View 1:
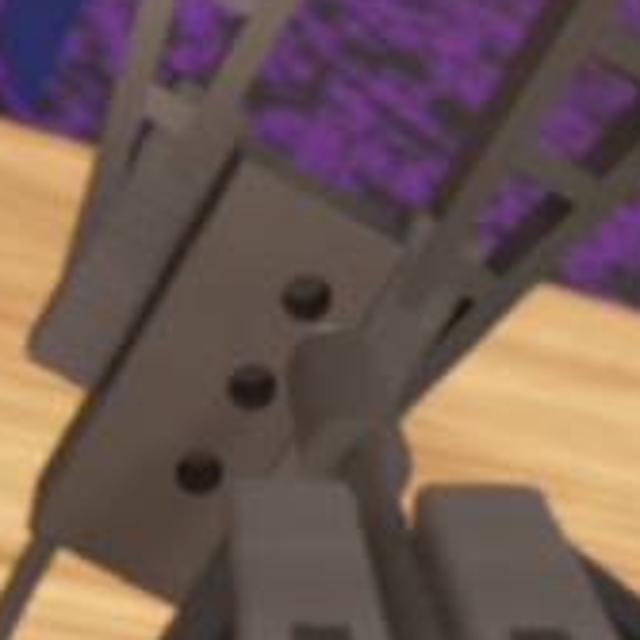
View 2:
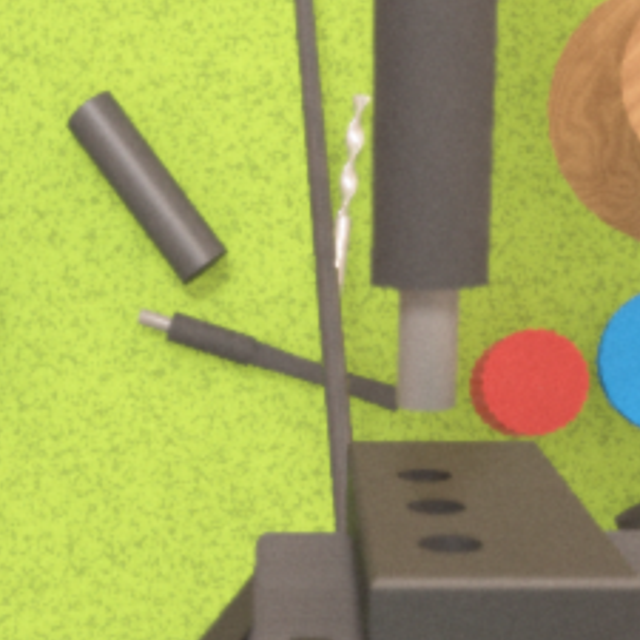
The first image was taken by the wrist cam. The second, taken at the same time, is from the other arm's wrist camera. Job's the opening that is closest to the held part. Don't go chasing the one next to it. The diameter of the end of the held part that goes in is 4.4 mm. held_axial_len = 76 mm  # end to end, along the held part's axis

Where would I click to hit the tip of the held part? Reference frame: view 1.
[325, 347]
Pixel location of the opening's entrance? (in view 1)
[307, 298]
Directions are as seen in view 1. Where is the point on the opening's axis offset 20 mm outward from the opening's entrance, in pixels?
[321, 356]
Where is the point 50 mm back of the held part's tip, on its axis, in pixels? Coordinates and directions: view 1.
[380, 554]
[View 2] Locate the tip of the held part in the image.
[426, 405]
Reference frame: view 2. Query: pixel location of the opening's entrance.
[450, 543]
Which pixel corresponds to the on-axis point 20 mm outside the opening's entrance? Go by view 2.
[457, 276]
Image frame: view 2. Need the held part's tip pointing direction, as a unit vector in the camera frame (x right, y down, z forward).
[0.02, 0.96, 0.27]
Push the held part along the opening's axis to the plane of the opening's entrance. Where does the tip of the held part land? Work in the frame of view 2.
[423, 539]
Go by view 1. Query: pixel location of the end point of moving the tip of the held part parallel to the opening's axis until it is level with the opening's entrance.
[317, 317]
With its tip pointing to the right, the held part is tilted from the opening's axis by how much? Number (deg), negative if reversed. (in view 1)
0
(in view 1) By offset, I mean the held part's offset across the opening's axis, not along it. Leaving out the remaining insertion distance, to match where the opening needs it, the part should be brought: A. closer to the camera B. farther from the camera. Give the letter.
A
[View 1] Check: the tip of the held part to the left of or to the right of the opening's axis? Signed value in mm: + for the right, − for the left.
0.5
